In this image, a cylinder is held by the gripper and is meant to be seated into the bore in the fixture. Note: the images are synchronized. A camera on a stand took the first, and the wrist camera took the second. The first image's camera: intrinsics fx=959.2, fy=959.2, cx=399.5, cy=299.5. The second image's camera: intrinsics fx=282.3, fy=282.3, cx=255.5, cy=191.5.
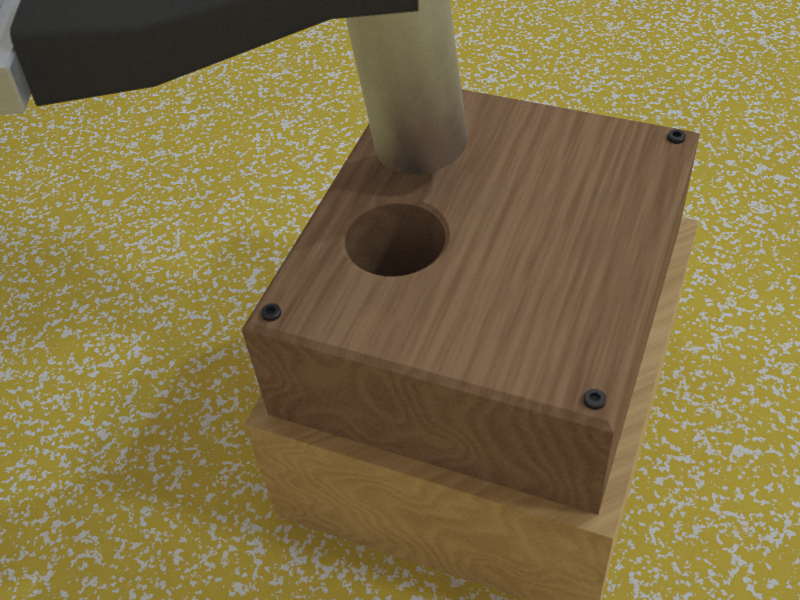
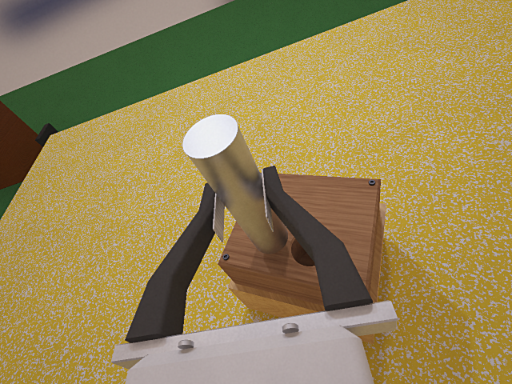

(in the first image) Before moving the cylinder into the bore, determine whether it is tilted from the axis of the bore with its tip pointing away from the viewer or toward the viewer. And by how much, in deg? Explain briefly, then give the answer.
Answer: If it were straight, the cylinder would be seen about 50° from end-on
It's seen about 50° from end-on
Its tail end leans 50 - 50 = 0°
Final answer: 0°
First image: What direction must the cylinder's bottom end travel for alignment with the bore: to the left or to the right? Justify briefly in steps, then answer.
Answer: Tip at (421, 142), bore at (394, 235)
Gap along the axis ≈ 9.4 mm
Pushed straight in, it lands at (423, 169)
Its miss has a component of 34.0 px to the right
Scale that way ≈ 3.9 px/mm
Offset = 34.0 / 3.9 = 8.7 mm
Final answer: Left
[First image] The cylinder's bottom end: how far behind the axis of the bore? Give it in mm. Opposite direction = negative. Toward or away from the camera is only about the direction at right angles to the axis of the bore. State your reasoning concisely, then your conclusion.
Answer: The first image: tip at (421, 142), bore at (394, 235)
The second image: tip at (270, 237), bore at (309, 247)
Let g be the gap along the axis, d the offset away from the first image's camera, and s the offset to the right in the first image
s ≈ 8.7 mm
In the first image it looks 23.0 mm out along the axis: 0.7 g + 0.72 d - 0.02 s = 23.0
In the second image it looks -22.5 mm across the axis (right is positive): -1.0 d + 0.07 s = -22.5
Solving: g = 9.3 mm, d = 23.1 mm
Final answer: 23.1
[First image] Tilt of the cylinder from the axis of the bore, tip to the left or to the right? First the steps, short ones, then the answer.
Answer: Tip at (421, 142)
30 mm back along its center line: (403, 43)
If it were straight, that would be at (414, 43)
The difference has a component of 10.8 px to the left
At about 4.29 px/mm, that's 10.8 / 4.29 = 2.5 mm
Its tail end leans asin(2.5 / 30) = 5° that way, so its tip points to the right
Final answer: Right
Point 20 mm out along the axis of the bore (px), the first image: (388, 175)
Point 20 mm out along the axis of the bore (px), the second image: (304, 232)
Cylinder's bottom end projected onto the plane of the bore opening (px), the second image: (274, 243)
